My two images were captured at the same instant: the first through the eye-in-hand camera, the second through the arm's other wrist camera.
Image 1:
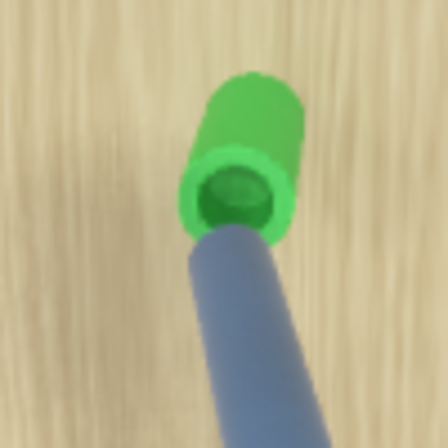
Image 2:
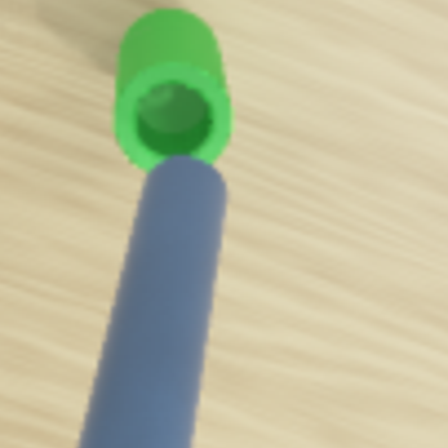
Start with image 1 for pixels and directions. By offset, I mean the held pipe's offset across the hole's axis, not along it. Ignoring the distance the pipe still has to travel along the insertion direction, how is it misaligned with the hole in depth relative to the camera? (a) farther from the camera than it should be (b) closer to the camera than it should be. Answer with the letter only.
b
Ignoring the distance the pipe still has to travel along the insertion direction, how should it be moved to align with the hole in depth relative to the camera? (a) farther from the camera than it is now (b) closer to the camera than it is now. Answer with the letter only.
a
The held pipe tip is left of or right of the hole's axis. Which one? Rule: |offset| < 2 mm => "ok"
ok
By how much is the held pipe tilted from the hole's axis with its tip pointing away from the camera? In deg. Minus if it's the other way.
-1
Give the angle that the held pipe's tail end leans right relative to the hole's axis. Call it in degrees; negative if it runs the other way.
11
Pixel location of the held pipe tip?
[230, 264]
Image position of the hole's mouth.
[235, 203]
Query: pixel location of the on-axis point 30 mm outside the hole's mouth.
[219, 277]
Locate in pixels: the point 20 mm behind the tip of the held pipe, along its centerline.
[247, 329]
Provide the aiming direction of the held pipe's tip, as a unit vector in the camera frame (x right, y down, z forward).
[-0.20, -0.53, 0.83]
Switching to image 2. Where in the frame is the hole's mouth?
[173, 121]
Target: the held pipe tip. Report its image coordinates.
[184, 194]
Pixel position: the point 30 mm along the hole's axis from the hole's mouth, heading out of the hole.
[176, 179]
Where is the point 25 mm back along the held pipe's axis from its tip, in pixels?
[166, 285]
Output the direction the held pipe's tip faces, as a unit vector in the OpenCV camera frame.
[0.11, -0.59, 0.80]
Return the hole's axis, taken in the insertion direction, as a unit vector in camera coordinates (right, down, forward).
[0.00, -0.46, 0.89]
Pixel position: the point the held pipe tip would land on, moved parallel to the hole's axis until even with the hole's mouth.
[180, 135]
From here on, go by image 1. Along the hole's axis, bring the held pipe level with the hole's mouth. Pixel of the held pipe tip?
[245, 192]
